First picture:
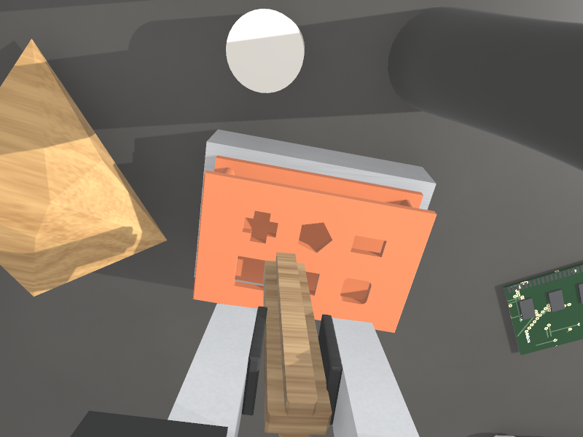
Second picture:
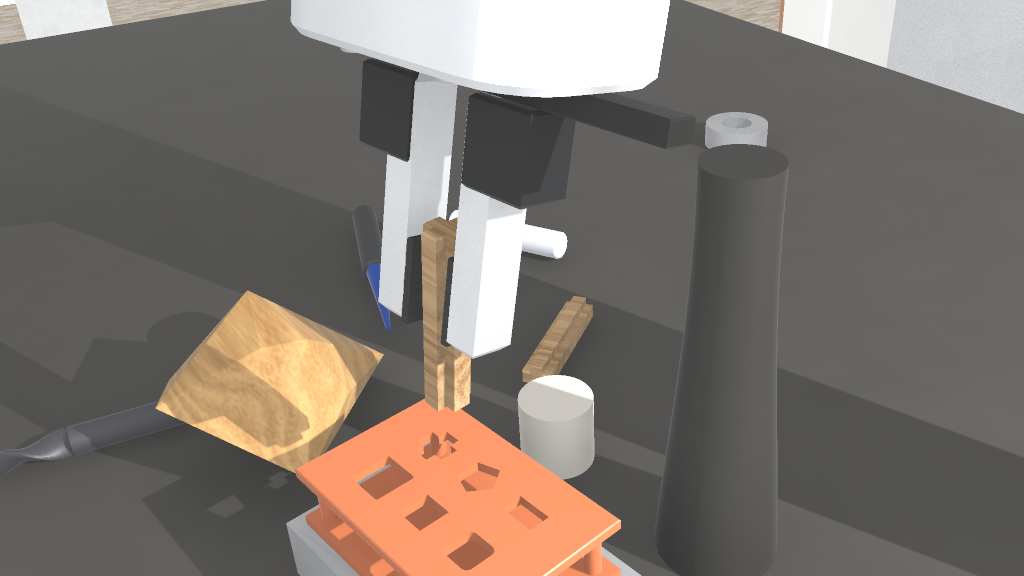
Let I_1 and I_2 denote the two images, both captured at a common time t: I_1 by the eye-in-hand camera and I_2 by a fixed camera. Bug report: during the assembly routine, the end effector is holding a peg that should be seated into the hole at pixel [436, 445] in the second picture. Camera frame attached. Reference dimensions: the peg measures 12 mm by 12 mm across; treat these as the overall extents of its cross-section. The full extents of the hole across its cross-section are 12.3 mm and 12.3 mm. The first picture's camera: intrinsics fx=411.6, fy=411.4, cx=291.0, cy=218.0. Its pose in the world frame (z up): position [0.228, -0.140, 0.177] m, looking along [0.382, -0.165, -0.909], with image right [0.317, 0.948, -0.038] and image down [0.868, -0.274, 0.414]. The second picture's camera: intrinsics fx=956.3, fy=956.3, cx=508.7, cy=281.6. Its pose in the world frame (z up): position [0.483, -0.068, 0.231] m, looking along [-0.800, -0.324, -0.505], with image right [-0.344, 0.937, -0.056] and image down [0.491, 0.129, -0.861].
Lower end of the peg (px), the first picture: (283, 269)
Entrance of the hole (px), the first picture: (260, 227)
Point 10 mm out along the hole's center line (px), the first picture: (256, 240)
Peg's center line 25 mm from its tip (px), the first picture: (288, 319)
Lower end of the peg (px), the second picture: (447, 398)
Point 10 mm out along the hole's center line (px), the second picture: (433, 419)
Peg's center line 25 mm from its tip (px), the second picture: (447, 327)
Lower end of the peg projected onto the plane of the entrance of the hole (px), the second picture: (454, 462)
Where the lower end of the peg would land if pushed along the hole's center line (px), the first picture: (287, 234)
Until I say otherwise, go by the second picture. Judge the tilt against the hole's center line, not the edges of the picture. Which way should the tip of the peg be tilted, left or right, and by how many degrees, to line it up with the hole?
Right, 4.5 degrees
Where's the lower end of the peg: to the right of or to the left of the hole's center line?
Right
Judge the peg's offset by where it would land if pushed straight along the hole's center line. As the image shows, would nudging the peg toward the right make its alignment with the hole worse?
Yes
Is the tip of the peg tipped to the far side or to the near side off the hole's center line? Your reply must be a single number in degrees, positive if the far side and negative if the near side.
4.0
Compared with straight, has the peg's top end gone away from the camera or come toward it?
Toward
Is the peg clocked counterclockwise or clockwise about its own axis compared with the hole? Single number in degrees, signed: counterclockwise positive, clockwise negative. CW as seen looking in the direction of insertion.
2.5
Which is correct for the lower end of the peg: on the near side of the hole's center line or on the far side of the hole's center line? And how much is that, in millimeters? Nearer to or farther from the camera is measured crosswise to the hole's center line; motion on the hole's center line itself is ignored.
8.9 mm to the near side
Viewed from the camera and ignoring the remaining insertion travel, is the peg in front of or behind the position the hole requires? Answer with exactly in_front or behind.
in_front
